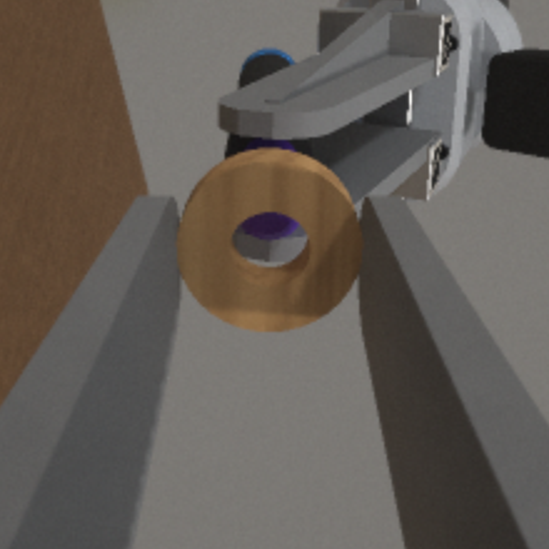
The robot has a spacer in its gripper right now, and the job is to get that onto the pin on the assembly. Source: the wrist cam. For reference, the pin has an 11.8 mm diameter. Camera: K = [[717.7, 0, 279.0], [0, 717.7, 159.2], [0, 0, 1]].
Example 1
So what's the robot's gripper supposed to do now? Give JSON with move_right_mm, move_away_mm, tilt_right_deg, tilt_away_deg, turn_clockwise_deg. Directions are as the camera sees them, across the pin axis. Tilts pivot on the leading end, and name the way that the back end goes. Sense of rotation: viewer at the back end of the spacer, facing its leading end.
{"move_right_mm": 0.0, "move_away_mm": -0.2, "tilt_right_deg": 0, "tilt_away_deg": 0, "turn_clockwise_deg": 0}

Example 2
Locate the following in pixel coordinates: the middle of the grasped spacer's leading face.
(269, 232)

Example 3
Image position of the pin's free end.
(269, 213)

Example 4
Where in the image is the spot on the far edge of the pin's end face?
(269, 234)

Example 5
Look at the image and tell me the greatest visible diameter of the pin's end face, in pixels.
46 px

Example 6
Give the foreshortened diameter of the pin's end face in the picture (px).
42 px

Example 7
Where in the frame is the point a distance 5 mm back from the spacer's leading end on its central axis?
(269, 245)

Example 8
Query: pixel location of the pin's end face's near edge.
(269, 191)

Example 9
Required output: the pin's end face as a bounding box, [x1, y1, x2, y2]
[246, 192, 292, 234]

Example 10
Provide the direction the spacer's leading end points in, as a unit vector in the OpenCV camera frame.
[-0.01, -0.31, 0.95]

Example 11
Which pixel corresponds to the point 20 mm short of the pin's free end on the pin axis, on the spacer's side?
(269, 265)

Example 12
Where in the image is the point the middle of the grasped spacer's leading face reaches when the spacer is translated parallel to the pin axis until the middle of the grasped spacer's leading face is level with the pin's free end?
(269, 214)

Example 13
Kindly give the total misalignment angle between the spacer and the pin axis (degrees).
0 degrees
